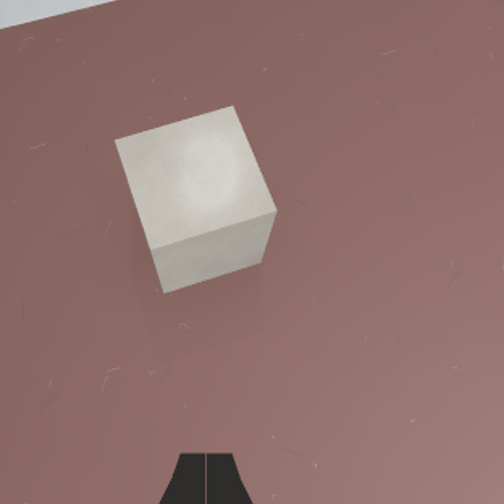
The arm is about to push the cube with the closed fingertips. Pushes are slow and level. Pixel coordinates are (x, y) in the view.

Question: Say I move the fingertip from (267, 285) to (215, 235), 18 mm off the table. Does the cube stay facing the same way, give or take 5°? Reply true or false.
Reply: true
